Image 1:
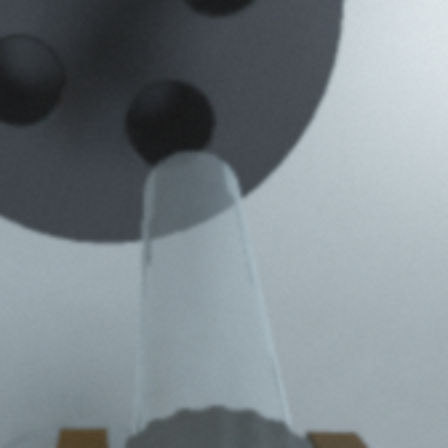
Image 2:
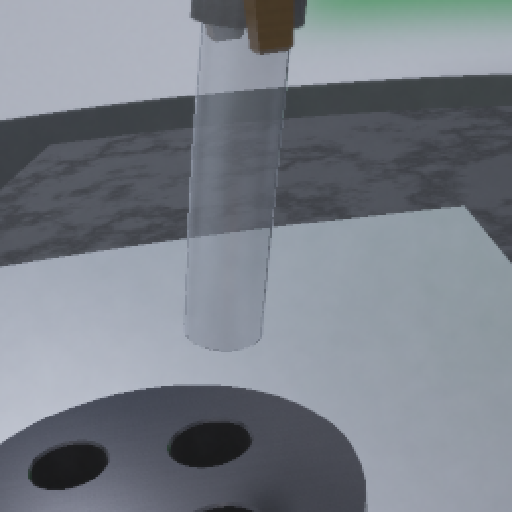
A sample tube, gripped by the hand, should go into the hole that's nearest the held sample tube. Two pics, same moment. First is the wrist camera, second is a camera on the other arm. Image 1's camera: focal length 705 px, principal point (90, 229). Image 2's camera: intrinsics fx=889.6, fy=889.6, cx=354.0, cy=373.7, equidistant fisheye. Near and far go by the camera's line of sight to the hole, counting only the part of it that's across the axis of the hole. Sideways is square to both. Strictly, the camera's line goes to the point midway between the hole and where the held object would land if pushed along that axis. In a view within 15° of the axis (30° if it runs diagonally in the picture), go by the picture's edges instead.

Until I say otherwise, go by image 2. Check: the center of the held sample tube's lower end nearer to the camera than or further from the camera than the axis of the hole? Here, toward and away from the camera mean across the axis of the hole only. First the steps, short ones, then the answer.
Image 2: tip at (222, 333), hole at (210, 441)
Image 1: tip at (191, 193), hole at (169, 126)
Let g be the gap along the axis, d the offset away from image 2's camera, and s the offset to the right in image 2
s ≈ 9.4 mm
In image 2 it looks 31.4 mm out along the axis: 0.84 g + 0.54 d - 0.01 s = 31.4
In image 1 it looks -4.5 mm across the axis (right is positive): 0.66 d - 0.75 s = -4.5
Solving: g = 35.0 mm, d = 3.9 mm
Answer: further
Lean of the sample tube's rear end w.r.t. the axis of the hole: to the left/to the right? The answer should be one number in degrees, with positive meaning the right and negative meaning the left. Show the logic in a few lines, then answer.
Tip at (222, 333)
50 mm back along its center line: (233, 175)
If it were straight, that would be at (199, 173)
The difference has a component of 33.0 px to the right
At about 3.6 px/mm, that's 33.0 / 3.6 = 9.2 mm
Its rear end leans asin(9.2 / 50) = 11° that way, so its tip points to the left
Answer: 11
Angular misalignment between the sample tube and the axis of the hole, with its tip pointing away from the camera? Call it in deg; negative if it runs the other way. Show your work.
If it were straight, the sample tube would be seen about 64° from end-on
It's seen about 61° from end-on
Its rear end leans 64 - 61 = 3° nearer to the camera, so its tip points further from the camera
Answer: 3
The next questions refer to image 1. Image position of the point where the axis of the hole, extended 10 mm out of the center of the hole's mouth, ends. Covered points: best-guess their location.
(174, 133)
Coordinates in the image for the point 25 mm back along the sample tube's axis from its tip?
(195, 241)
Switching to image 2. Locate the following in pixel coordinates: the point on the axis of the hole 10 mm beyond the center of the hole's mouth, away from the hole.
(205, 415)
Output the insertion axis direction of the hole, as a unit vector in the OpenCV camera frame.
[0.07, 0.87, 0.50]
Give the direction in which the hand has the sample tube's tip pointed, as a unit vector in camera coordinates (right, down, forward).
[-0.13, 0.85, 0.51]
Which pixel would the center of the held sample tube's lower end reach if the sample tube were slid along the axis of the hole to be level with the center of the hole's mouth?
(238, 430)
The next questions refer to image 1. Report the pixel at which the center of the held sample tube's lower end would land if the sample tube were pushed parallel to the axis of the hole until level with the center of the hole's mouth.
(173, 159)
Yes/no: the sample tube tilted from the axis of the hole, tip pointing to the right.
yes
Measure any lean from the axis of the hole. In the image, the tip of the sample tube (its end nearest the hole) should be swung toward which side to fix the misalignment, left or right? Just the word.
left
